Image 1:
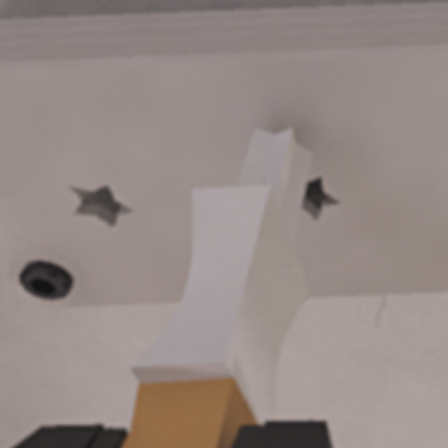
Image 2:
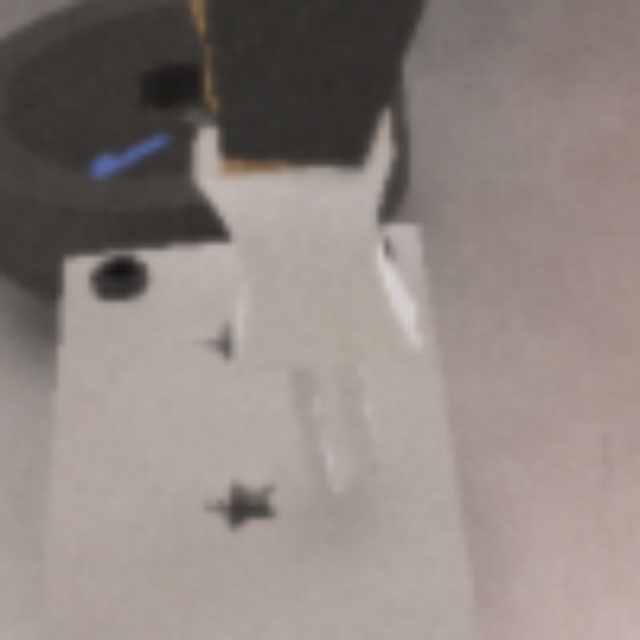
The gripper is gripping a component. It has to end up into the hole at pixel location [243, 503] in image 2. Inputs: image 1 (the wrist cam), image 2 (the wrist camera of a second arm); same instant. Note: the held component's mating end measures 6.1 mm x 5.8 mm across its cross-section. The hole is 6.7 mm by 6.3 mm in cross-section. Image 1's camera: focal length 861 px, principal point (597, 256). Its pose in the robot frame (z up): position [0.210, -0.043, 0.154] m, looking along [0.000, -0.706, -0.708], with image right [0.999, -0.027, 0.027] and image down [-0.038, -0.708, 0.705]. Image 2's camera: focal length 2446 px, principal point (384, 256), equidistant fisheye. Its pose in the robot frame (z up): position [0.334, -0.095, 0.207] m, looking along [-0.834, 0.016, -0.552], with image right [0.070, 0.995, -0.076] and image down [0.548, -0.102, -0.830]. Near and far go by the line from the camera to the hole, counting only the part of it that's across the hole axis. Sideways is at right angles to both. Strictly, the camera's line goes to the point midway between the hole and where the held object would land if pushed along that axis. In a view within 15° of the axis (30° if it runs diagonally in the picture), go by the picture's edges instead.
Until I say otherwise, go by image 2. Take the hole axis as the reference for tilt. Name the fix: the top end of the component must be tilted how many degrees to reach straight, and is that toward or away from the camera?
3 degrees away from the camera
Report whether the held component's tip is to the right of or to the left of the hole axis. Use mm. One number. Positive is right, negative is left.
+8.7
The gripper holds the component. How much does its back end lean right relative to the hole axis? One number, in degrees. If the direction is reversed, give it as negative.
-2
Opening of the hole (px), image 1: (308, 197)
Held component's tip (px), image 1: (280, 147)
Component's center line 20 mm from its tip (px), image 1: (242, 296)
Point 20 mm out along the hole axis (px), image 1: (264, 337)
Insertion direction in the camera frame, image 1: [-0.03, -0.71, 0.71]
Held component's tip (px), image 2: (346, 471)
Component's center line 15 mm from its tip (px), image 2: (323, 327)
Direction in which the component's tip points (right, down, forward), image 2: [0.11, 0.79, 0.60]
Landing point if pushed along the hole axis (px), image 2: (349, 491)
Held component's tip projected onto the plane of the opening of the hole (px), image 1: (285, 134)
